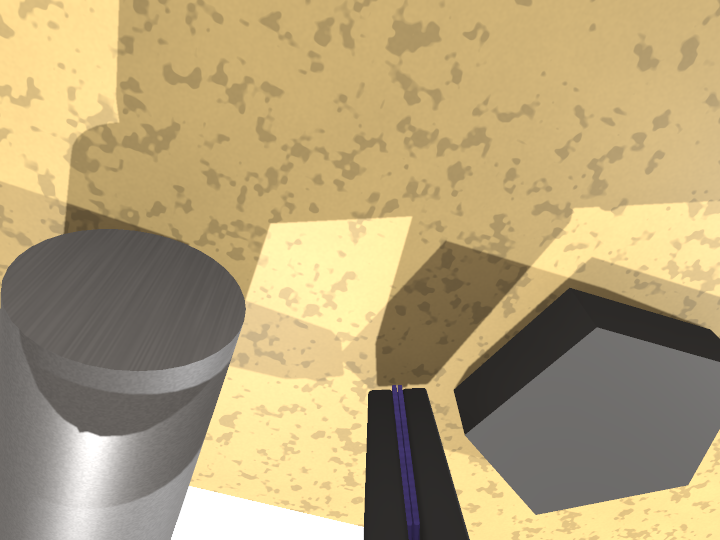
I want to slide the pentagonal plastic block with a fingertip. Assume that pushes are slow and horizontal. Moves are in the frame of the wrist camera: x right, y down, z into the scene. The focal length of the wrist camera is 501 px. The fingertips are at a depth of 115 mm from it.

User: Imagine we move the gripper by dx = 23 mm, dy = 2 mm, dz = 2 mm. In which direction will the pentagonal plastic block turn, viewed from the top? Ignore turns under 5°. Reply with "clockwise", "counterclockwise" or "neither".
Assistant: neither

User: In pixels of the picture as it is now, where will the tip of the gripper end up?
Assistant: (496, 415)

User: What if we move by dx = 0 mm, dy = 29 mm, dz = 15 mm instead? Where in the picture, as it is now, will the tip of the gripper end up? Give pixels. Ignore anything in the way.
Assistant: (392, 504)

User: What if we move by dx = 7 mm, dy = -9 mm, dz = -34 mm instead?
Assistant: (457, 412)

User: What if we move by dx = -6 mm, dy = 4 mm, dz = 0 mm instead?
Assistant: (372, 424)

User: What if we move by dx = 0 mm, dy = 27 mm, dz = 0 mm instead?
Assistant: (397, 523)
